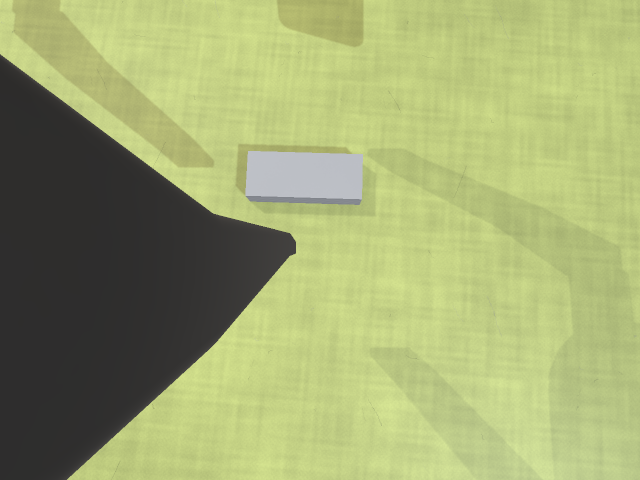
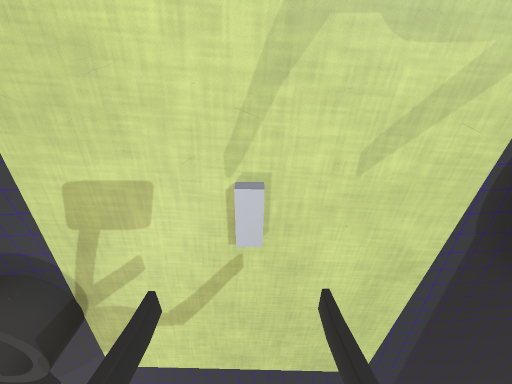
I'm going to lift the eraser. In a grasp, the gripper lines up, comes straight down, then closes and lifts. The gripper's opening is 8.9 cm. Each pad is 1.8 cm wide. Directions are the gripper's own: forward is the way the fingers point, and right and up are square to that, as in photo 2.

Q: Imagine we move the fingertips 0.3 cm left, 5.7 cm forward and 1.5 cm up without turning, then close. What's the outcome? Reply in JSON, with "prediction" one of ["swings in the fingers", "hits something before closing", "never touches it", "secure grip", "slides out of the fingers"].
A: {"prediction": "never touches it"}
